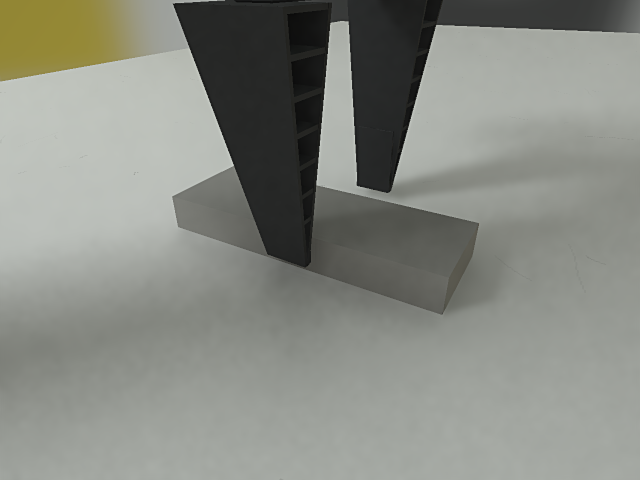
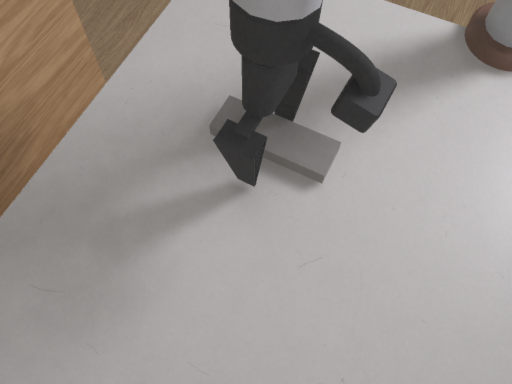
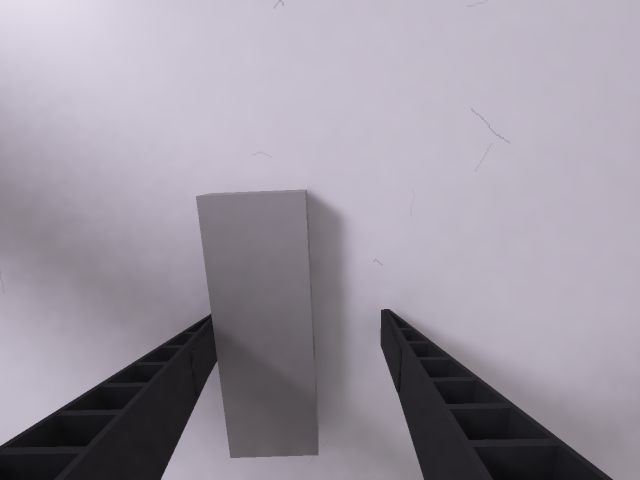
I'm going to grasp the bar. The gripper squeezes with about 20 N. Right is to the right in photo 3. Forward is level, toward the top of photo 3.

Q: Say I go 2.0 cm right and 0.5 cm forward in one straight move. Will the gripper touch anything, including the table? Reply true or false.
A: true
